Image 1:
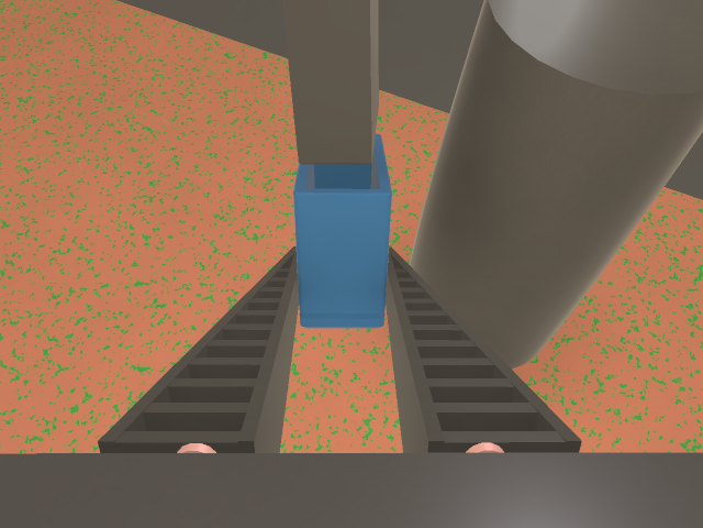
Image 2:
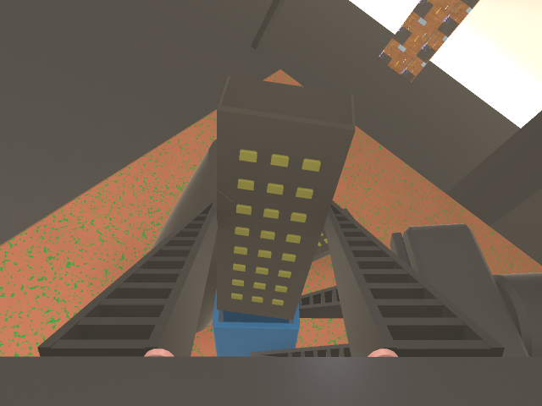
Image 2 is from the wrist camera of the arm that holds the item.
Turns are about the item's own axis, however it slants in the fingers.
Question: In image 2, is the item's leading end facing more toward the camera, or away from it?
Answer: away
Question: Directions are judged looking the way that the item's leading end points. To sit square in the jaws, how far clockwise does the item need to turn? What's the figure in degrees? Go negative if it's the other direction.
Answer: -5.7
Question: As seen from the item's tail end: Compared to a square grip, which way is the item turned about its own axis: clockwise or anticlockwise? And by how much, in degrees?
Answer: 5.7° clockwise
